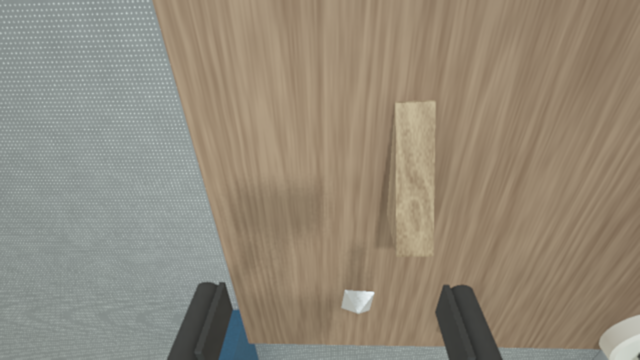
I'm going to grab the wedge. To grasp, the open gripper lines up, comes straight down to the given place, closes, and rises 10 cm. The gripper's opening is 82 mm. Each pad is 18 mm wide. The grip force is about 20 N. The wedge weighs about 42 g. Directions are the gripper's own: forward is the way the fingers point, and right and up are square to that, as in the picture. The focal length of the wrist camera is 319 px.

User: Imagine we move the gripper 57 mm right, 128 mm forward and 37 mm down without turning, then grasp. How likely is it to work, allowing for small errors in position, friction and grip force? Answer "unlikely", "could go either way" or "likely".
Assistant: likely
